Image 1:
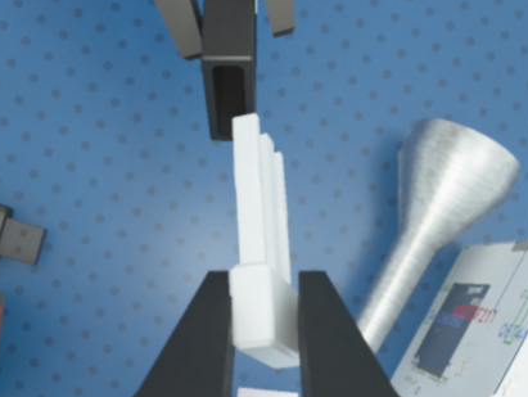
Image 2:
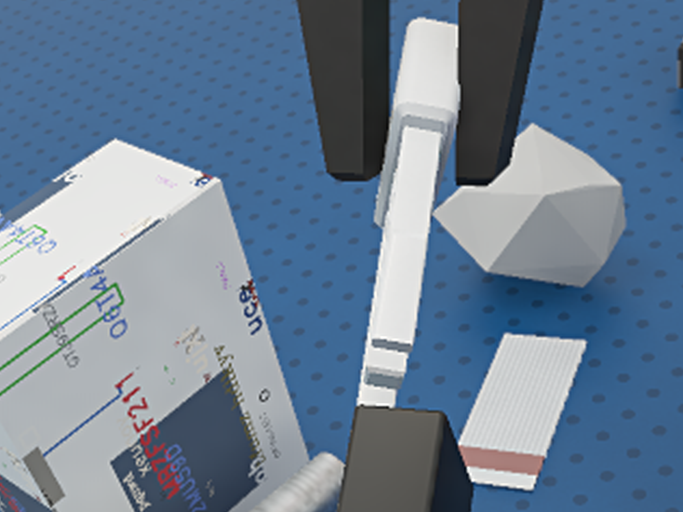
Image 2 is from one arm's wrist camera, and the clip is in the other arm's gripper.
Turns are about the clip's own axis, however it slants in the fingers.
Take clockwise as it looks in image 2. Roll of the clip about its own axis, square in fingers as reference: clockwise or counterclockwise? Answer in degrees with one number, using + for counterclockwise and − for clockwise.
-17

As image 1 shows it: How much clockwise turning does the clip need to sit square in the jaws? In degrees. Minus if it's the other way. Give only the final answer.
17

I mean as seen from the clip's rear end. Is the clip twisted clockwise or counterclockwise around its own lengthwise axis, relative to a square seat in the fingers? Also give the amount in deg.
Counterclockwise, 17 degrees

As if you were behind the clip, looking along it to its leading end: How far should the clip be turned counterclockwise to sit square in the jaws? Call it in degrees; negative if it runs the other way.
-17
